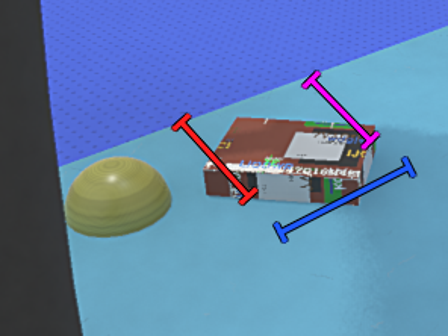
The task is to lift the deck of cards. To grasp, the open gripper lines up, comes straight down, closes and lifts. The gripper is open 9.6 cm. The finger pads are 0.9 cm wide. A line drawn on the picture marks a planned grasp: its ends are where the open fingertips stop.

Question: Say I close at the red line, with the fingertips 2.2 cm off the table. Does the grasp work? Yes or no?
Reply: No
